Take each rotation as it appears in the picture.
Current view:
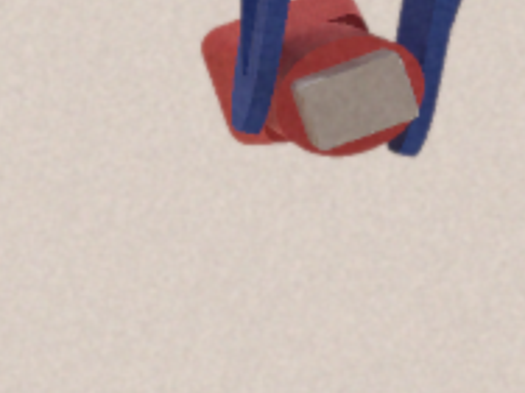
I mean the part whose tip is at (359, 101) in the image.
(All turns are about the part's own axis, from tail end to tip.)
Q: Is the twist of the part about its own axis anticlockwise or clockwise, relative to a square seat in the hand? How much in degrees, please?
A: Anticlockwise, 28 degrees

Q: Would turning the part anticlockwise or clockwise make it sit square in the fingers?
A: Clockwise
